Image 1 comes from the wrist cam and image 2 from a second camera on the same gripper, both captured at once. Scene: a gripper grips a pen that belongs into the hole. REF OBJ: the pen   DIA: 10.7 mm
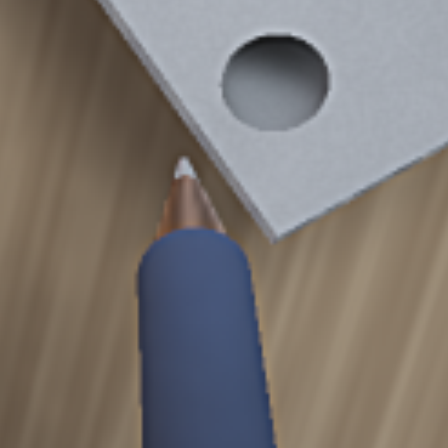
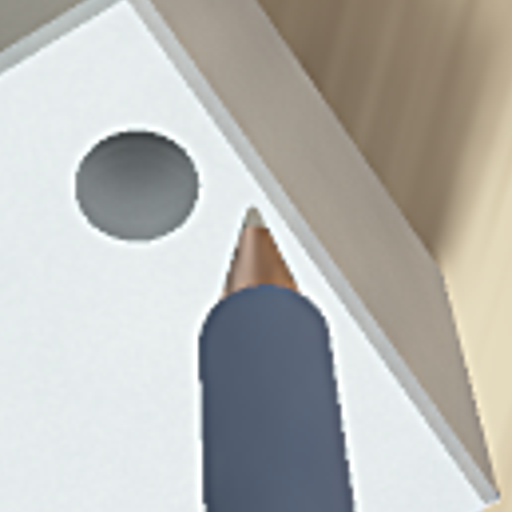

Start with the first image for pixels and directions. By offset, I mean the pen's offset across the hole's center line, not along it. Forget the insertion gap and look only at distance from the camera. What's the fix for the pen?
Move it toward the camera.

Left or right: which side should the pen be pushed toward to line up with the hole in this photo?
right

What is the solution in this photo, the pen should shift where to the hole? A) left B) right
B

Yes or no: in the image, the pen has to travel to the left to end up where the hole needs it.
No
